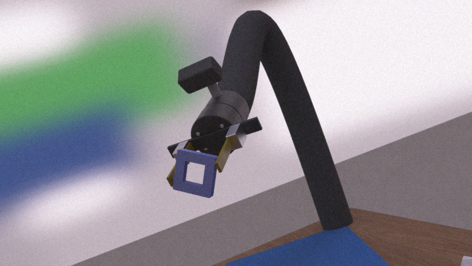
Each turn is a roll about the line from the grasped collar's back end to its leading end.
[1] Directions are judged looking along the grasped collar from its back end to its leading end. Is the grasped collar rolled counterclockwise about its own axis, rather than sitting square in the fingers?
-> yes

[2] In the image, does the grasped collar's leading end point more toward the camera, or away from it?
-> toward

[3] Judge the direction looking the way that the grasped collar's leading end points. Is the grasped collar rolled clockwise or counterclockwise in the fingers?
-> counterclockwise

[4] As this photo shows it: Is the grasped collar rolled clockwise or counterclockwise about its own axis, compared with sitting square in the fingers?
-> clockwise

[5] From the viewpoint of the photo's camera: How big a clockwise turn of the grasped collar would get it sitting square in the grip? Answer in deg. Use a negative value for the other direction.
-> -27
